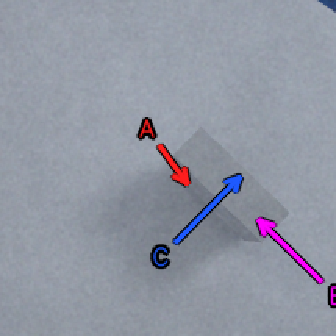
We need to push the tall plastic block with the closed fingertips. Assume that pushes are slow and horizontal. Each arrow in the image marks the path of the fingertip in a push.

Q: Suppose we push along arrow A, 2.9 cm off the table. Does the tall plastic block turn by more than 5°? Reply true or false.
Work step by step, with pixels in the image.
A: The push goes from (160, 146) to (186, 182).
In the image, it goes mostly down.
The center of mass is at (224, 189).
The push's line passes left of the center of mass.
Pushing down, left of the center of mass, turns it counterclockwise.
Answer: true
